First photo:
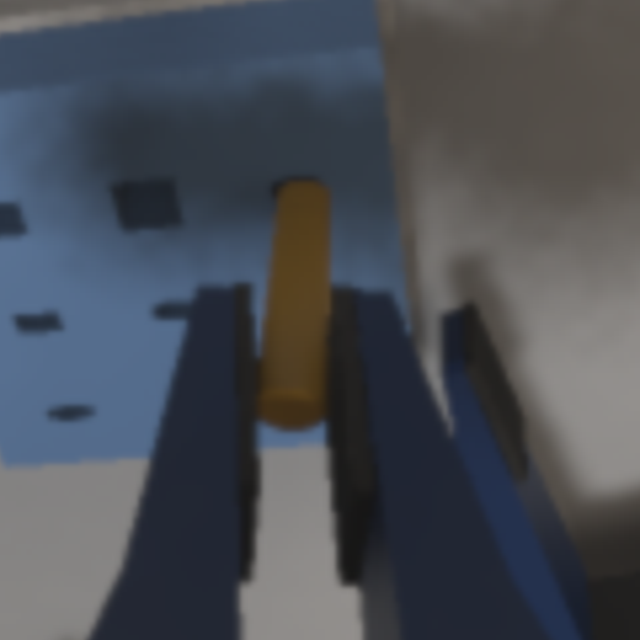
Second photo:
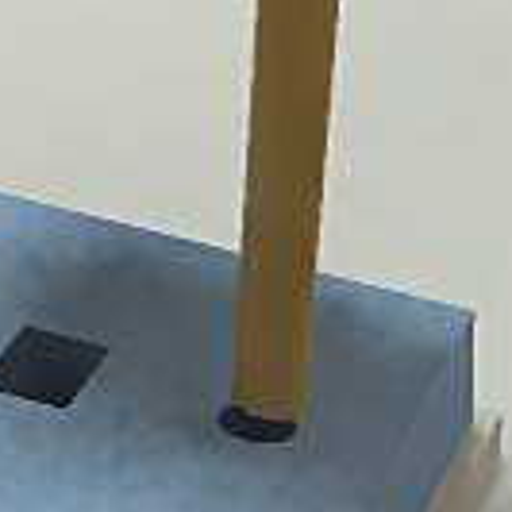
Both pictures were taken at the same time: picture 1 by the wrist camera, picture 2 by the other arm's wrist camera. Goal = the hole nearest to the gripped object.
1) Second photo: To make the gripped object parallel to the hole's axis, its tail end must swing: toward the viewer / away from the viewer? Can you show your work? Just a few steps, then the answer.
If it were straight, the gripped object would be seen about 47° from end-on
It's seen about 66° from end-on
Its tail end leans 66 - 47 = 19° away from the viewer, so its tip points toward the viewer
Answer: Toward
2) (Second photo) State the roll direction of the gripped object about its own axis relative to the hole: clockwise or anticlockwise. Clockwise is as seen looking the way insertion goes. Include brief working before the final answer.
Across its tip, its midline runs from (239, 399) to (295, 420)
Matched to the hole, that would run from (235, 401) to (299, 418)
So it's rolled about 11° clockwise
Answer: Clockwise
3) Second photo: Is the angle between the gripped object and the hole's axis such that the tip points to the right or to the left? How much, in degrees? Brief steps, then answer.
Tip at (267, 410)
30 mm back along its center line: (288, 126)
If it were straight, that would be at (243, 170)
The difference has a component of 50.4 px to the right
At about 10.71 px/mm, that's 50.4 / 10.71 = 4.7 mm
Its tail end leans asin(4.7 / 30) = 9° that way, so its tip points to the left
Answer: 9° left
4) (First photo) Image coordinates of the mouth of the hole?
(298, 189)
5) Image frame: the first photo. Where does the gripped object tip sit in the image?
(305, 194)
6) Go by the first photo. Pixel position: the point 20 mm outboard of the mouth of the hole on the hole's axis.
(300, 276)
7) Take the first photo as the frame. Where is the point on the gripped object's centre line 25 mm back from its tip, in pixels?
(300, 257)
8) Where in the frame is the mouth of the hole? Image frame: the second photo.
(257, 422)
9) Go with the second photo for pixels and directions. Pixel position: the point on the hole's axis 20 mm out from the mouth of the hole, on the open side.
(241, 272)
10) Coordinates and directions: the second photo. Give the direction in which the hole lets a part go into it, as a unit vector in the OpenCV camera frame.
[-0.06, 0.66, 0.75]
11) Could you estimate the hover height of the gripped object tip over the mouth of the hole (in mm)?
1.9
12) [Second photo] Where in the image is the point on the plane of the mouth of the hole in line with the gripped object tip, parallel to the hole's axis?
(268, 423)
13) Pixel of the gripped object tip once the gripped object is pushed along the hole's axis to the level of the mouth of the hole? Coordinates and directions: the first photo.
(305, 186)
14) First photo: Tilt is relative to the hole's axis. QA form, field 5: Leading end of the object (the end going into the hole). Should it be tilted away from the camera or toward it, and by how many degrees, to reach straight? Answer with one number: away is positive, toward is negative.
-20°
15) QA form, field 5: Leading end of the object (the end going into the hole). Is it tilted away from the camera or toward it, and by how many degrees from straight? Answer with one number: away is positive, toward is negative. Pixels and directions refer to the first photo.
20°
